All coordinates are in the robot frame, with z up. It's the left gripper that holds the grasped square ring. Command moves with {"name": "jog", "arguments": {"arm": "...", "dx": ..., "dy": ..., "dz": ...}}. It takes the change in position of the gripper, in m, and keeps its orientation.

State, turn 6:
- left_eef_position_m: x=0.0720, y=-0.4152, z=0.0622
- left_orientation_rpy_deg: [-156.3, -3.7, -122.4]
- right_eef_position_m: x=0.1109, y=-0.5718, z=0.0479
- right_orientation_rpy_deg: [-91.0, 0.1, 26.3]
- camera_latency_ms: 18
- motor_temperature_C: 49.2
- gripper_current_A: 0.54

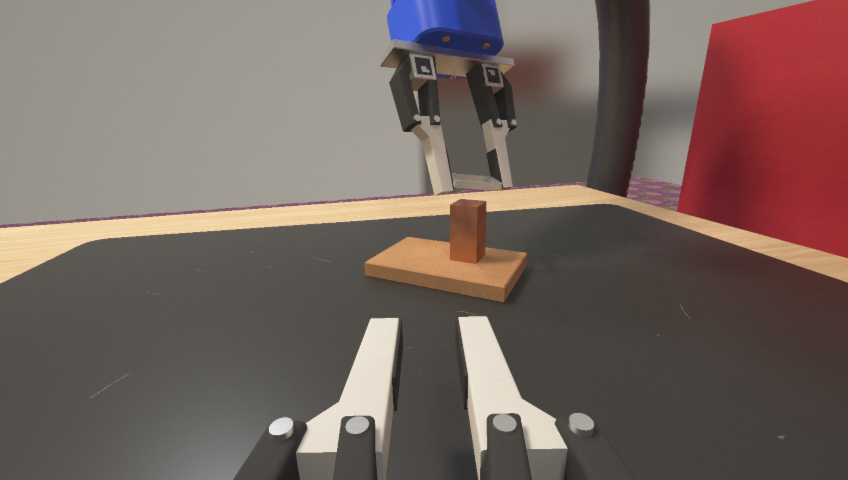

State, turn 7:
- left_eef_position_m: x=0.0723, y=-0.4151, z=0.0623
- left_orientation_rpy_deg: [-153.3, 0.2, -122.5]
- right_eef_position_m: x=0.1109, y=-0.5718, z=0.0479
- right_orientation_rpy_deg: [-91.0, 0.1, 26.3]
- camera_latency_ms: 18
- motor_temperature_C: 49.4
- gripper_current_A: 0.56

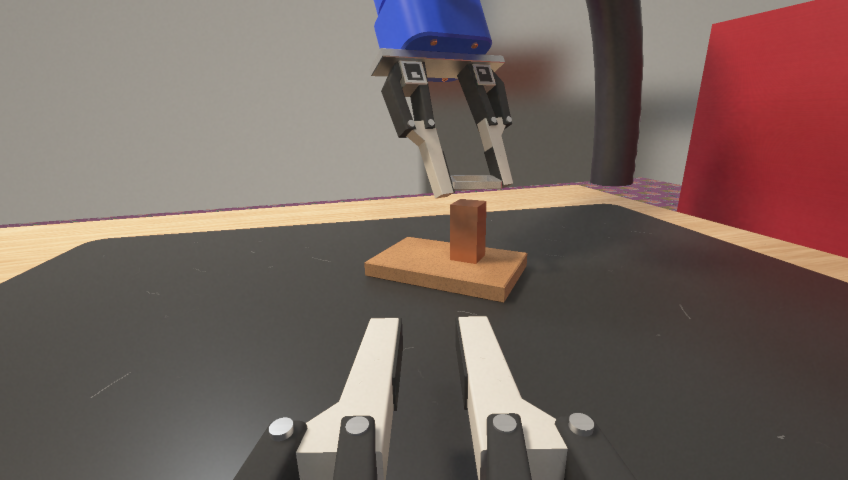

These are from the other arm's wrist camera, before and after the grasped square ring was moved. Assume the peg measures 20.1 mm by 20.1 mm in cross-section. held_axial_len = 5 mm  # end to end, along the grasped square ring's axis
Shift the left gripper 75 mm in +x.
{"name": "jog", "arguments": {"arm": "left", "dx": 0.0750, "dy": 0.0000, "dz": 0.0000}}
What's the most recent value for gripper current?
0.56 A
